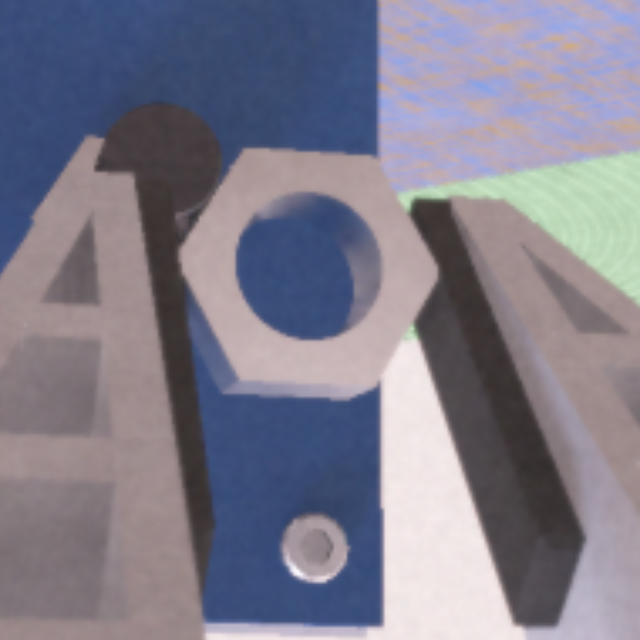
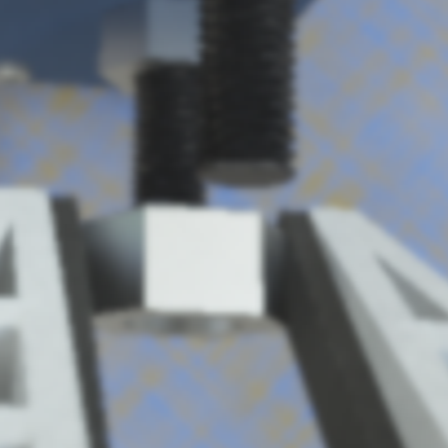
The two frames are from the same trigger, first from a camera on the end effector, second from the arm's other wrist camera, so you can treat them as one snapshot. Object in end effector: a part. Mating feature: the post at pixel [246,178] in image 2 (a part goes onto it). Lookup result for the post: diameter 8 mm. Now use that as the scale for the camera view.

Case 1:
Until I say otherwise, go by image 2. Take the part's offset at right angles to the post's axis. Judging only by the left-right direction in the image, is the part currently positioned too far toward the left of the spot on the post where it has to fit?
Yes
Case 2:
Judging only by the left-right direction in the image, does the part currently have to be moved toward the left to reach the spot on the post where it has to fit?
No
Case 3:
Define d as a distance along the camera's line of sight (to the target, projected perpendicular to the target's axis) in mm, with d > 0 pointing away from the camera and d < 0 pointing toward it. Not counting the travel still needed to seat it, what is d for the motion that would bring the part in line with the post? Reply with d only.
10.2
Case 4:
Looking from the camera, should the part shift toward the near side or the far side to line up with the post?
Far side
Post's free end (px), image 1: (162, 159)
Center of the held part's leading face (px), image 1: (285, 286)
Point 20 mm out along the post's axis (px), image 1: (212, 54)
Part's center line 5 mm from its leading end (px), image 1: (302, 271)
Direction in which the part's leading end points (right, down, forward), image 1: [-0.13, 0.28, 0.95]
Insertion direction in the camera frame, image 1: [-0.14, 0.31, 0.94]
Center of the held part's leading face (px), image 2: (182, 227)
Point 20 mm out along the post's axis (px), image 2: (245, 442)
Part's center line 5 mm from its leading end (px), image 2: (182, 298)
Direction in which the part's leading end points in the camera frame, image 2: [0.03, -0.96, 0.29]
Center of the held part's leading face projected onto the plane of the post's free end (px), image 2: (184, 144)
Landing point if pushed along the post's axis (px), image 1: (266, 304)
